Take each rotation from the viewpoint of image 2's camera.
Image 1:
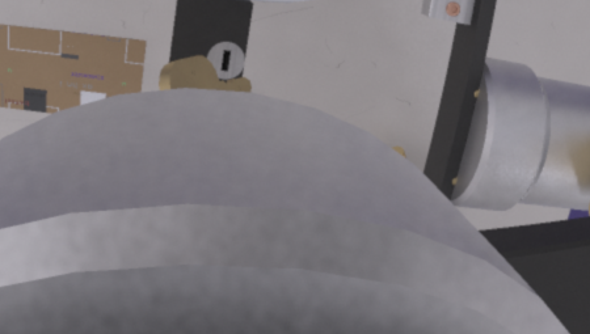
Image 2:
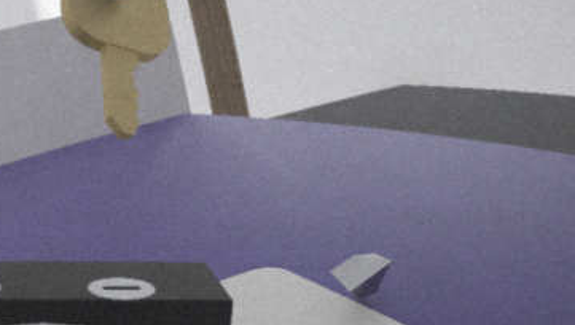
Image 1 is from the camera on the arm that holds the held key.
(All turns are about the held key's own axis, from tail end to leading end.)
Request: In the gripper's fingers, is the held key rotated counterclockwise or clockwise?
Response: Clockwise
